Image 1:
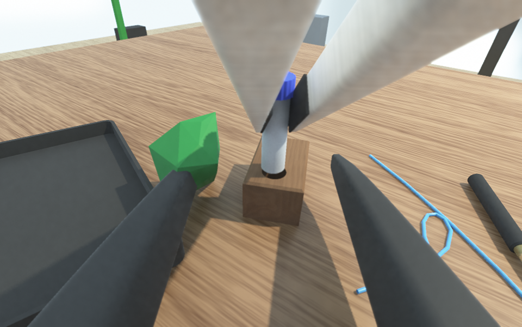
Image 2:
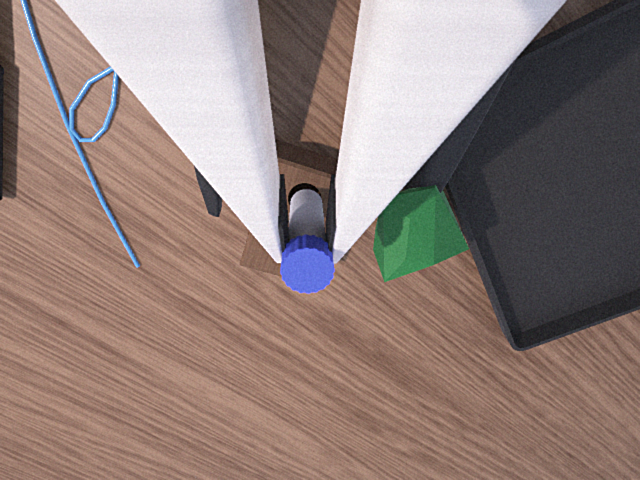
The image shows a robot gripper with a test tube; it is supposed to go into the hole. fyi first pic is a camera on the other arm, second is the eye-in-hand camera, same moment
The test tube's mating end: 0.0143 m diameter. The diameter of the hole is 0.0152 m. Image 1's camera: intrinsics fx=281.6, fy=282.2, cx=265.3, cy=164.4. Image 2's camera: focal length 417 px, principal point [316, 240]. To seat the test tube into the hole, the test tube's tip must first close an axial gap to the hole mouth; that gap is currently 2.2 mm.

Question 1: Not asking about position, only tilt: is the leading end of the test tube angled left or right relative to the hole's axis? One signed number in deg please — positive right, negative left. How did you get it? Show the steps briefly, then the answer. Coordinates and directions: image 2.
Leading end at [306, 203]
50 mm back along its center line: [307, 261]
If it were straight, that would be at [305, 260]
The difference has a component of 1.9 px right
At about 2.91 px/mm, that's 1.9 / 2.91 = 0.7 mm
Its rear end leans asin(0.7 / 50) = 1° that way, so its leading end points left
Final answer: -1

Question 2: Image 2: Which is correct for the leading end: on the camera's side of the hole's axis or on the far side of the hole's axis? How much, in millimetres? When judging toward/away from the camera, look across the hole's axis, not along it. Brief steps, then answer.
Image 2: leading end at [306, 203], hole at [304, 198]
Image 1: leading end at [272, 167], hole at [274, 171]
Let g be the gap along the axis, d the offset away from image 2's camera, and s the offset to the right in image 2
s ≈ 0.8 mm
In image 2 it looks 2.0 mm out along the axis: 0.38 g + 0.92 d = 2.0
In image 1 it looks 2.4 mm out along the axis: 0.8 g + 0.59 d - 0.11 s = 2.4
Solving: g = 2.2 mm, d = 1.3 mm
Final answer: 1.3 mm to the far side

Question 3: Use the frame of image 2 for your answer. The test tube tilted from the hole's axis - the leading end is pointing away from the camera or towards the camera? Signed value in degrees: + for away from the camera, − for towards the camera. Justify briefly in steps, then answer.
Leading end at [306, 203]
50 mm back along its center line: [307, 261]
If it were straight, that would be at [305, 260]
The difference has a component of 0.5 px away from the camera
At about 2.49 px/mm, that's 0.5 / 2.49 = 0.2 mm
Its rear end leans asin(0.2 / 50) = 0° that way
Final answer: 0
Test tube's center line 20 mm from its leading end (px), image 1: [274, 139]
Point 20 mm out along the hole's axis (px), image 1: [276, 143]
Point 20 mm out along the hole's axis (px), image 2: [304, 217]
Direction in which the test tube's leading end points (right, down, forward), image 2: [-0.03, -0.48, 0.88]
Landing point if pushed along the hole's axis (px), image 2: [306, 201]
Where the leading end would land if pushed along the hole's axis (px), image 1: [272, 170]

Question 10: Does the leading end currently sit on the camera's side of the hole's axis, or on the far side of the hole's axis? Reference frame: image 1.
Far side
